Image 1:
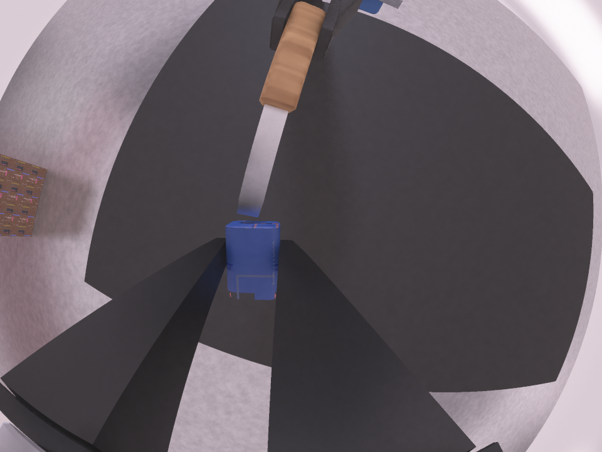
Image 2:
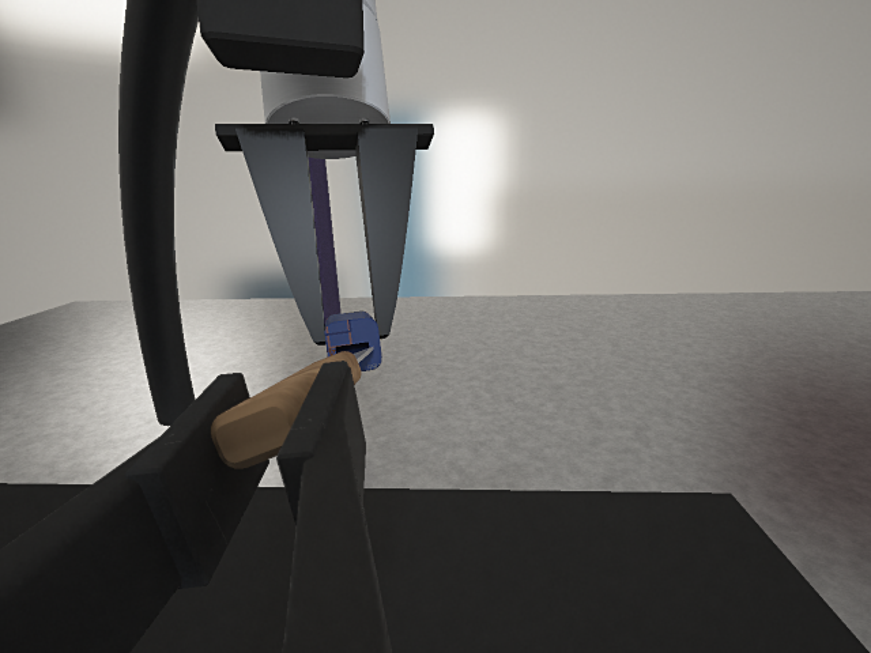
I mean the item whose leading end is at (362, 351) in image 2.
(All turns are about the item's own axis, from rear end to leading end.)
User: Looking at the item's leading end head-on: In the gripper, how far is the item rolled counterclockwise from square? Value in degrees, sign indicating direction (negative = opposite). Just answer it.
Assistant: -15
